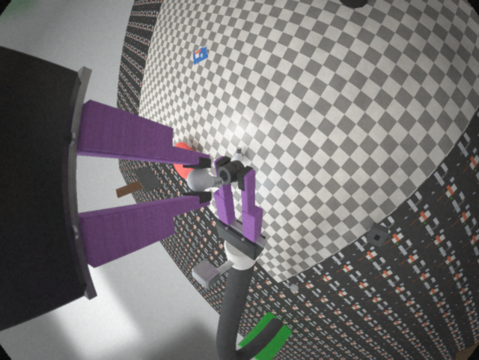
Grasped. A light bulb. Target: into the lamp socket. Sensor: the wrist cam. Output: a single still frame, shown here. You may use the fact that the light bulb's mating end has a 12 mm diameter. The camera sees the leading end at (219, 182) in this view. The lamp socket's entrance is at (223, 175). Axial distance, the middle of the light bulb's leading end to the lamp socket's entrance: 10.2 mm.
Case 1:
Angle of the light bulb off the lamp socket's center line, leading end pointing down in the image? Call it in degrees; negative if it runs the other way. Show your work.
Leading end at (219, 182)
30 mm back along its center line: (194, 179)
If it were straight, that would be at (196, 193)
The difference has a component of 13.3 px up in the image
At about 1.09 px/mm, that's 13.3 / 1.09 = 12.2 mm
Its rear end leans asin(12.2 / 30) = 24° that way, so its leading end points down in the image
Answer: 24
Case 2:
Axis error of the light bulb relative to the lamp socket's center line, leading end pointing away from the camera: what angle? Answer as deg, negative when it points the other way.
7
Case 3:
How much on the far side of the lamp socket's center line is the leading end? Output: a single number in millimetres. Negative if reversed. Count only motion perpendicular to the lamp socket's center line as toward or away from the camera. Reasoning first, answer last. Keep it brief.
Leading end at (219, 182), lamp socket at (223, 175)
Gap along the axis ≈ 10.2 mm
Pushed straight in, it lands at (226, 179)
Its miss has a component of 0.8 px toward the camera
Scale that way ≈ 0.6 px/mm
Offset = 0.8 / 0.6 = 1.3 mm
Answer: -1.3
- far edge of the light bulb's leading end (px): (215, 184)
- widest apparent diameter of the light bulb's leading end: 11 px
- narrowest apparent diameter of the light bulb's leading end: 7 px
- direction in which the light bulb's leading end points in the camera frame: [0.68, 0.12, 0.73]
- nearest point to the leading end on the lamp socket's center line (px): (216, 178)
